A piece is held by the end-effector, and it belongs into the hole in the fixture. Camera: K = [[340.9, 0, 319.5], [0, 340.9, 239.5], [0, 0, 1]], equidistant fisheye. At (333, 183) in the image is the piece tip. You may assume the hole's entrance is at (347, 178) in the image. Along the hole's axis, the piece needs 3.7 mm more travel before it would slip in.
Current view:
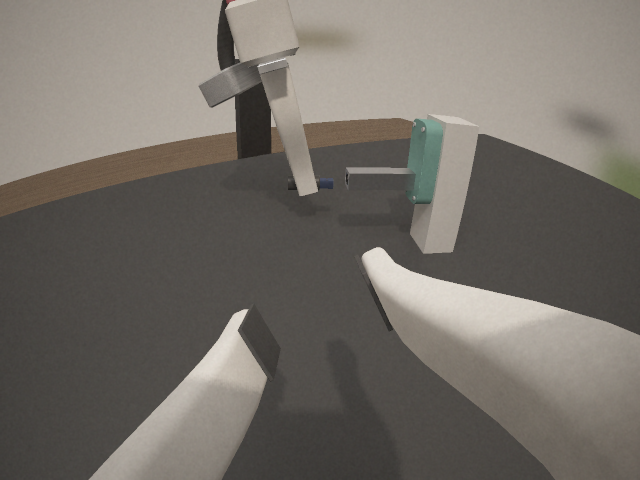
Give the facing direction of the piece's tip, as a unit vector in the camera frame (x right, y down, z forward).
[1.00, 0.01, 0.02]

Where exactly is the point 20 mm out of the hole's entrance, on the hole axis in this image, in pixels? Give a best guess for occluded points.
(321, 178)

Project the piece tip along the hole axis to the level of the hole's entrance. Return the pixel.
(337, 183)

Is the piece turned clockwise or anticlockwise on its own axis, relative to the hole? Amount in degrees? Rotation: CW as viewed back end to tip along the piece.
Unclear from this view: probably between 10° clockwise and 42° anticlockwise. A closer look or another angle would help.

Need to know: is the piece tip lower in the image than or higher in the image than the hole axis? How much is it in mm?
Lower, 3.7 mm

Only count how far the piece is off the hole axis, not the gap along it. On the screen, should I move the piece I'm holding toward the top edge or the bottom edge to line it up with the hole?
top

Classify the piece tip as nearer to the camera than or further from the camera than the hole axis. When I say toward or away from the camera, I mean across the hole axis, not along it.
Further

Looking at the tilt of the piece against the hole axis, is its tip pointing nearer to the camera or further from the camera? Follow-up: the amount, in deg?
Nearer, 6°

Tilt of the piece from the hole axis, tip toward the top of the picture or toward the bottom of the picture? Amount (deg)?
Down, 2°
